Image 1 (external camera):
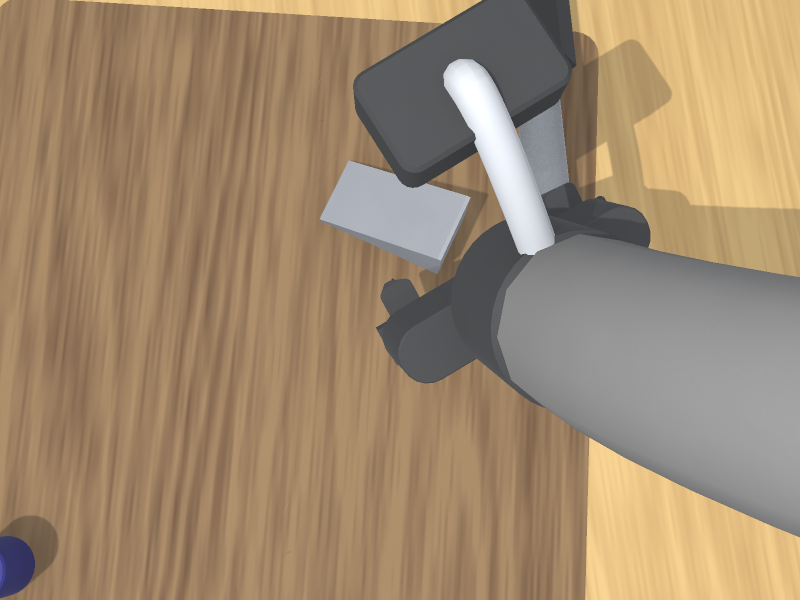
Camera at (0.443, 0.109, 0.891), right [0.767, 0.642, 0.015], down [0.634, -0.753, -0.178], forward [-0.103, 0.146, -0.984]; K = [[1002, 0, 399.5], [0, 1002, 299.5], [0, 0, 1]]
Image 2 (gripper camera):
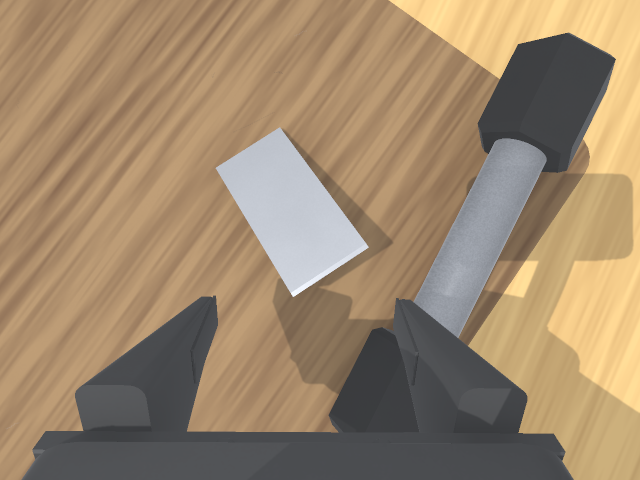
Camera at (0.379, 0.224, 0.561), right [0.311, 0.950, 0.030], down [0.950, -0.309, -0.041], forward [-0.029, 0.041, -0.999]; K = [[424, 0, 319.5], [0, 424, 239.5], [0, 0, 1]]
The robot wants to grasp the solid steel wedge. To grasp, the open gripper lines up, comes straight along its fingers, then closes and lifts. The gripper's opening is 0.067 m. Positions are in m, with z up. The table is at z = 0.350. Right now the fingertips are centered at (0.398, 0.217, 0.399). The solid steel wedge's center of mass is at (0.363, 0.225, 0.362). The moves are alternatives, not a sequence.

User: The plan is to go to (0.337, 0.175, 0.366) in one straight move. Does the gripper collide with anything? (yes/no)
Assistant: yes

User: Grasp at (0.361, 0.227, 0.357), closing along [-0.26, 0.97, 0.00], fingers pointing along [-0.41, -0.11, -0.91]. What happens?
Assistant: It's held firmly, and lifts cleanly.

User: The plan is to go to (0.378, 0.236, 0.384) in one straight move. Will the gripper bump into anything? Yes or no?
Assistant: No

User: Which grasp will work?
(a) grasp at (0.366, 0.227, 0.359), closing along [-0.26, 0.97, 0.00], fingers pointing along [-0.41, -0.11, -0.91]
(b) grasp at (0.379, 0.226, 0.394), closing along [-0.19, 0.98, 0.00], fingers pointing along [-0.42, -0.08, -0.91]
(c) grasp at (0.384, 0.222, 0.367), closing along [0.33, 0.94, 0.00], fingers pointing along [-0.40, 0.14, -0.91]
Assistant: (a)

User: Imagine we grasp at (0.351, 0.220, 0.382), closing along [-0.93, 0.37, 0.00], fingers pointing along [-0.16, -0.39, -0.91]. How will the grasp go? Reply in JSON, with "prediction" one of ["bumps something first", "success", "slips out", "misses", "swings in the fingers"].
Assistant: {"prediction": "bumps something first"}

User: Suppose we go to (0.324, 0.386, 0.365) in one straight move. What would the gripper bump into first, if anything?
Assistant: The dumbbell

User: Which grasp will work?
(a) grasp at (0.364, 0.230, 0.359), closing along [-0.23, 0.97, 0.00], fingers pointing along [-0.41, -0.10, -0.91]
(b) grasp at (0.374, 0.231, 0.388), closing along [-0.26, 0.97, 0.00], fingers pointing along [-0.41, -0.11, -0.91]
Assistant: (a)

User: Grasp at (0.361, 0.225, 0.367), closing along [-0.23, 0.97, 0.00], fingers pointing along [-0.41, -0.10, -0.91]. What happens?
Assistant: It's held firmly, and lifts cleanly.
